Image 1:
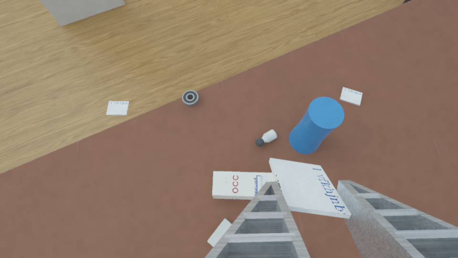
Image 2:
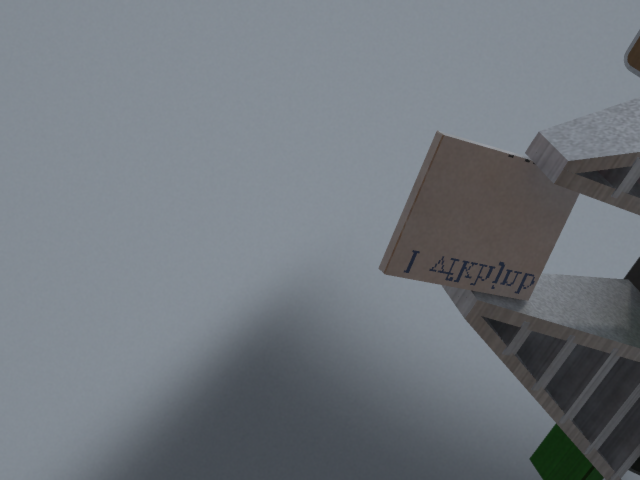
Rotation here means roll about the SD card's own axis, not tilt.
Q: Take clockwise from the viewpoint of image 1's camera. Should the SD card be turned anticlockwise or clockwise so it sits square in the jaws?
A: Anticlockwise
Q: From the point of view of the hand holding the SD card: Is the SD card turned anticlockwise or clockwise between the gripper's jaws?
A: Clockwise
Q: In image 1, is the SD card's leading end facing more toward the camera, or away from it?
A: Away
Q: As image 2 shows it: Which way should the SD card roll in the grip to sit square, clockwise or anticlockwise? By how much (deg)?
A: Clockwise, 11°
